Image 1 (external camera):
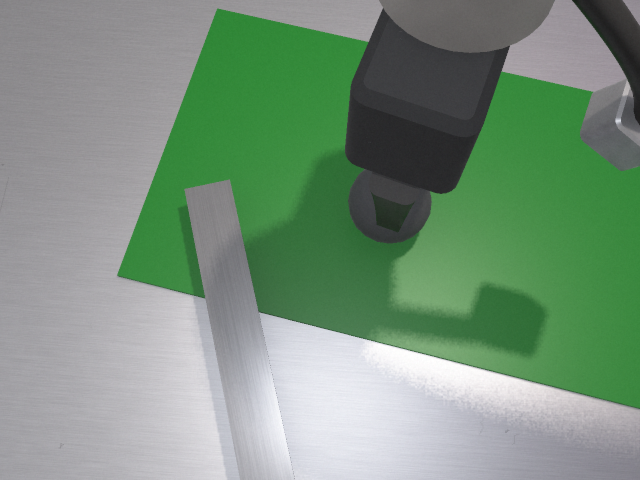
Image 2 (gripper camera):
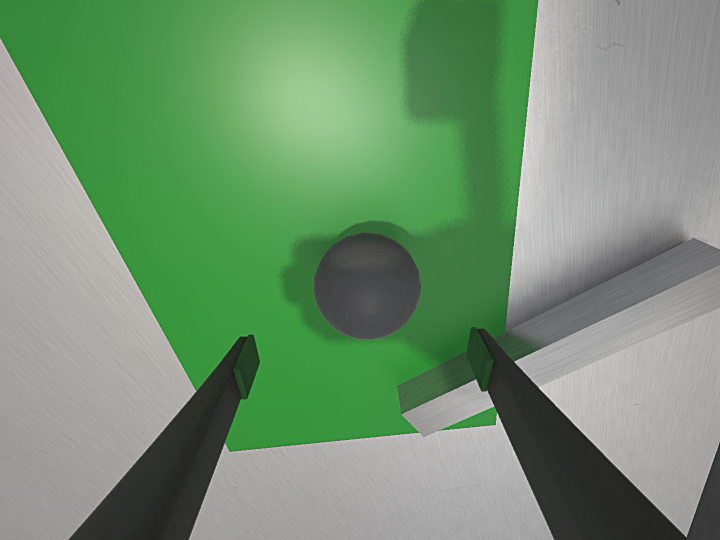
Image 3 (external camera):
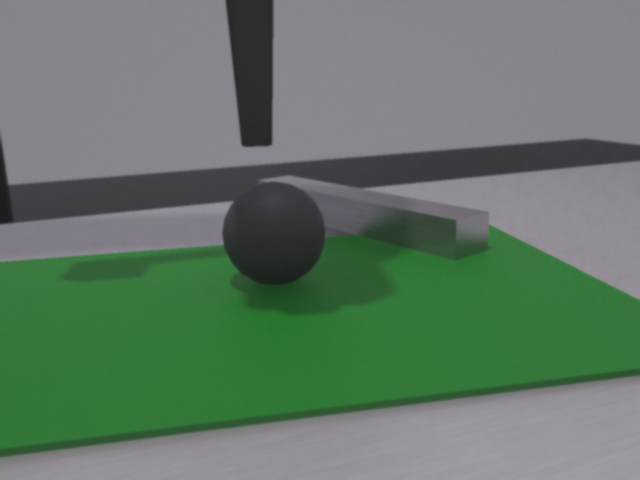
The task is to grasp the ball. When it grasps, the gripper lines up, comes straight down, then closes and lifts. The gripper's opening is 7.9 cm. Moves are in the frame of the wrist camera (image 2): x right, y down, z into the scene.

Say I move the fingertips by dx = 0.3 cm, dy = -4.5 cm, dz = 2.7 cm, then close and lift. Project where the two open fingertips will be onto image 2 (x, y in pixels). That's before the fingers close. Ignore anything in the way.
(283, 236) and (455, 230)

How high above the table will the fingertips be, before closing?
3.5 cm

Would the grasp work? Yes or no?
No
